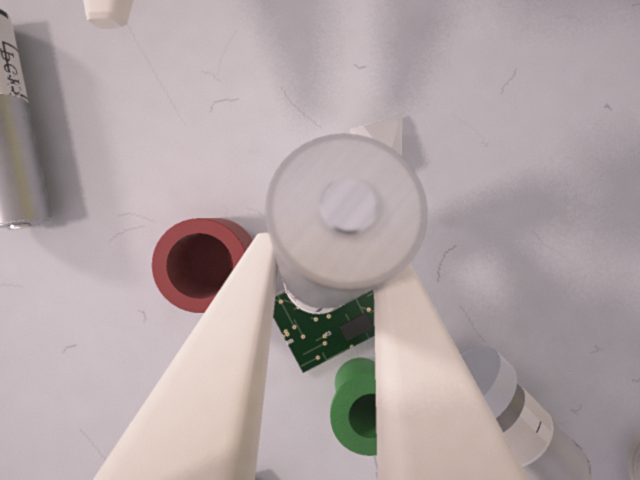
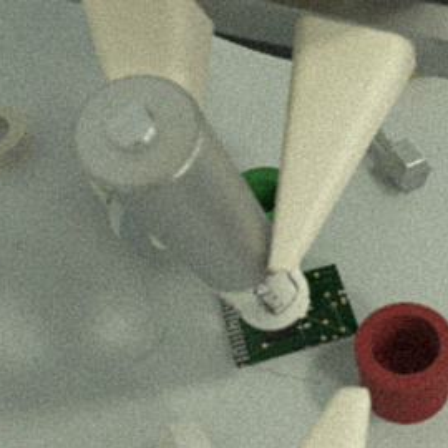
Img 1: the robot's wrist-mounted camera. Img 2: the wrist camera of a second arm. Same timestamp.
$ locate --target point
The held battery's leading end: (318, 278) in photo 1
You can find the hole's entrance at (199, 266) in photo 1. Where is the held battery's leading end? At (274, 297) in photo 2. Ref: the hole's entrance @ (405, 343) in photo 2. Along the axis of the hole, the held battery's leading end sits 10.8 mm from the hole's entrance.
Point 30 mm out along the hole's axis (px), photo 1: (164, 282)
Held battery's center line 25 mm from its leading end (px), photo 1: (324, 264)
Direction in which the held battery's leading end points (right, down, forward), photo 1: [-0.05, 0.21, 0.98]
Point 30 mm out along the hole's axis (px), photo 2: (404, 272)
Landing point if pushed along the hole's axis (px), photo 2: (283, 321)
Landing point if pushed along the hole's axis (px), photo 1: (316, 273)
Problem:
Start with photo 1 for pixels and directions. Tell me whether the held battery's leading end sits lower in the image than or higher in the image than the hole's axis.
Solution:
Lower
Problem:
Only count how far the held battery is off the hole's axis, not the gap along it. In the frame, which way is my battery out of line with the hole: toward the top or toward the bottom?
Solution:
bottom
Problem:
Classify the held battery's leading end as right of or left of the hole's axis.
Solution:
Right
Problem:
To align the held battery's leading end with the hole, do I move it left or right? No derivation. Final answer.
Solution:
Left
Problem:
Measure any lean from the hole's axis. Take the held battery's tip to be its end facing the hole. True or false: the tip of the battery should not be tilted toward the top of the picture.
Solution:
False
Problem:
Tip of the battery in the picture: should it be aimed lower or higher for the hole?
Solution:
higher
